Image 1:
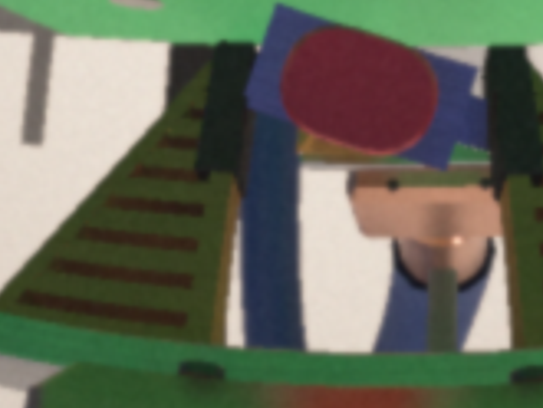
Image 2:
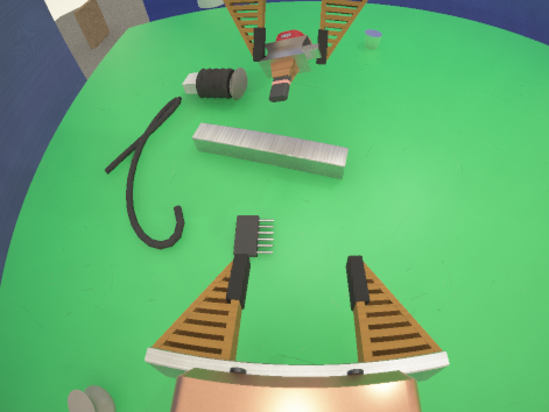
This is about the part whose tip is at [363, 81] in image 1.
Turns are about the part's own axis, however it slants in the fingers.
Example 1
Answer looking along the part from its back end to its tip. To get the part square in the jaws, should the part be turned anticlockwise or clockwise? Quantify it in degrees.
anticlockwise, 17°
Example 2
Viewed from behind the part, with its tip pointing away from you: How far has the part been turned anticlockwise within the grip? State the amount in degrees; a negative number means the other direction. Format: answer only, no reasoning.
-17
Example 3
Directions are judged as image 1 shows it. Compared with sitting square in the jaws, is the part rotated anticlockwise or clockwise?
clockwise
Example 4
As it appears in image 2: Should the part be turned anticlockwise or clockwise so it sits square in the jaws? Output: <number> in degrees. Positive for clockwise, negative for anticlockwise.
17
